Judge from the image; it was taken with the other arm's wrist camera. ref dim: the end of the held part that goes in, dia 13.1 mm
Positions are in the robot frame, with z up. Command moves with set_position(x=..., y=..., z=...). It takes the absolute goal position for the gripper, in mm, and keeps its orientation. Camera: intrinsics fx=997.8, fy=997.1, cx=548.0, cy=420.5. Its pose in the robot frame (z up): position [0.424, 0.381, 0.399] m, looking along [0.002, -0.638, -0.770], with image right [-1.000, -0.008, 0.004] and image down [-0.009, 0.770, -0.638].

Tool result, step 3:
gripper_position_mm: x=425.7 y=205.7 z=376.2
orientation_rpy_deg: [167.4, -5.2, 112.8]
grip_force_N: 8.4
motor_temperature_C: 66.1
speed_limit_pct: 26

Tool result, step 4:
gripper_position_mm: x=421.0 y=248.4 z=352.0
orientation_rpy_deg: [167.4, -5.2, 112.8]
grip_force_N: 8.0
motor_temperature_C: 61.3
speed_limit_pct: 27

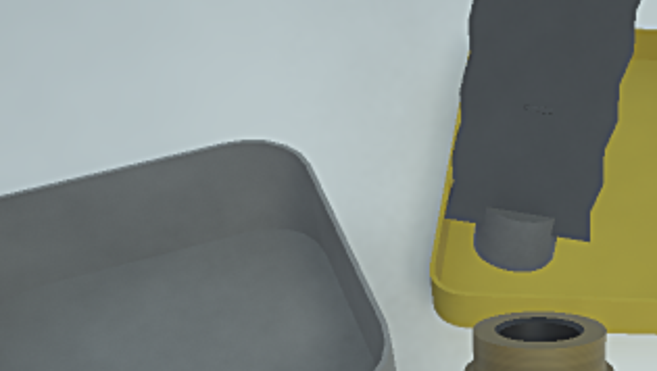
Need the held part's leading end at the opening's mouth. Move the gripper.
set_position(x=416.7, y=254.0, z=340.0)
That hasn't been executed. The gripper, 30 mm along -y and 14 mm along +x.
set_position(x=435.0, y=218.4, z=352.0)
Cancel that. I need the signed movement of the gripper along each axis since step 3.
x=-4.7 y=42.7 z=-24.2
